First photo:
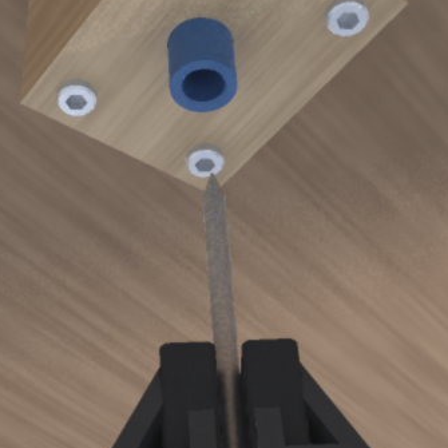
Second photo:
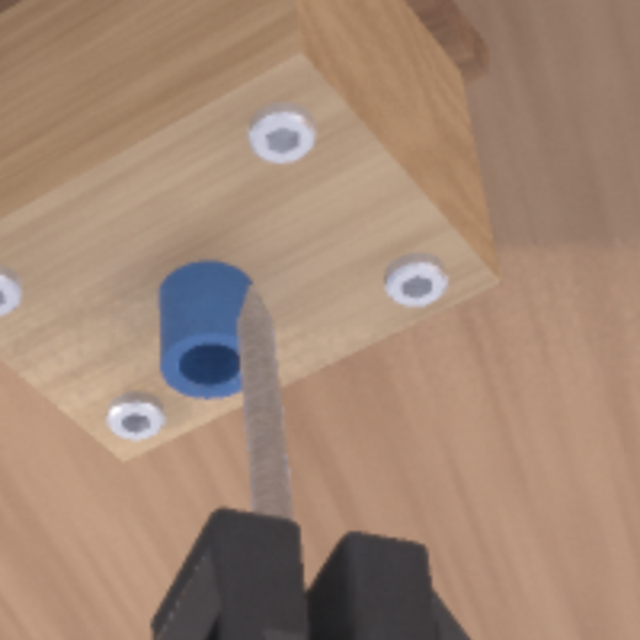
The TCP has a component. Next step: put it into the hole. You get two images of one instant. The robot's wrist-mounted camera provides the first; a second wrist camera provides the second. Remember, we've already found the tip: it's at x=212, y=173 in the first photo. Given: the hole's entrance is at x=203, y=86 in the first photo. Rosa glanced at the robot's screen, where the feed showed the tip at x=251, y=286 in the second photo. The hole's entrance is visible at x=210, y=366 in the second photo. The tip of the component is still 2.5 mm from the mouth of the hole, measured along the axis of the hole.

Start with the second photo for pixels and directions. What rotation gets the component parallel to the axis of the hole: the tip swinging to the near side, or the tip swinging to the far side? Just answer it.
near side
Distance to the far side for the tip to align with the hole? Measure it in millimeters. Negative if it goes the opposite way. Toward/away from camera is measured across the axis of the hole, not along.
12.1
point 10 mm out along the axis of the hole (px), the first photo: x=207, y=142
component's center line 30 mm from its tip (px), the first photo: x=227, y=368
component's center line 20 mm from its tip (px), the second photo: x=269, y=479
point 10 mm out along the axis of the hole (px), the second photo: x=214, y=459
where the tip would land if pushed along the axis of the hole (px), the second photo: x=250, y=263
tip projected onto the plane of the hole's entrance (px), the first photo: x=210, y=160
